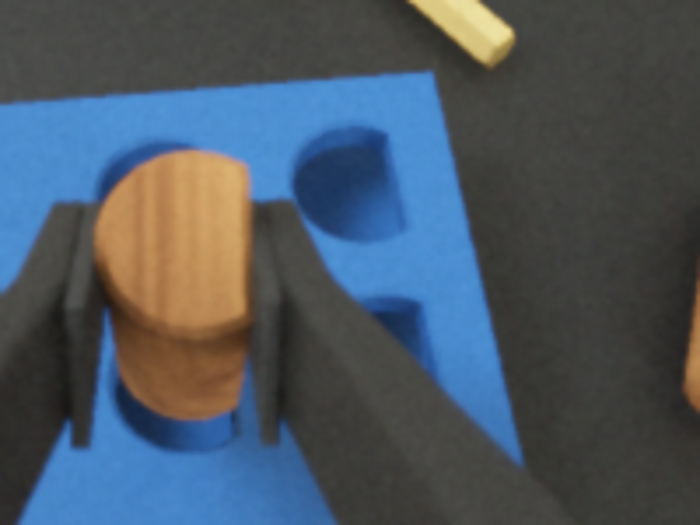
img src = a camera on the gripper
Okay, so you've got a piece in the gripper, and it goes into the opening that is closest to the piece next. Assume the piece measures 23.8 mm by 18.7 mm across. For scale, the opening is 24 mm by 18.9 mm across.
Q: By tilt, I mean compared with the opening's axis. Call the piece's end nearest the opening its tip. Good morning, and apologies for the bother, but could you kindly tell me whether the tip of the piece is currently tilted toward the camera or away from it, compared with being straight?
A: Away
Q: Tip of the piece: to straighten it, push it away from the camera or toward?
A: Toward
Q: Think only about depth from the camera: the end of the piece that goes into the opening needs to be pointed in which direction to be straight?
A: Toward the camera
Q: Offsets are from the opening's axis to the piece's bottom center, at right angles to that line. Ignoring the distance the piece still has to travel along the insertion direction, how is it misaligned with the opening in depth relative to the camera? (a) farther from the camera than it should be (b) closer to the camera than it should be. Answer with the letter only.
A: a
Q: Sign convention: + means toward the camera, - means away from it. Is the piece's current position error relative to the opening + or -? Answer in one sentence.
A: The error is -.
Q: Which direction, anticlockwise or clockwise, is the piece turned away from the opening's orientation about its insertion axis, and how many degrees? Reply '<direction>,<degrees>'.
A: clockwise,5
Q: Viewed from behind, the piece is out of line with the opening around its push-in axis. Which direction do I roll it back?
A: Counterclockwise
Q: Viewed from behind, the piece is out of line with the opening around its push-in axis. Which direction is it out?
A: Clockwise
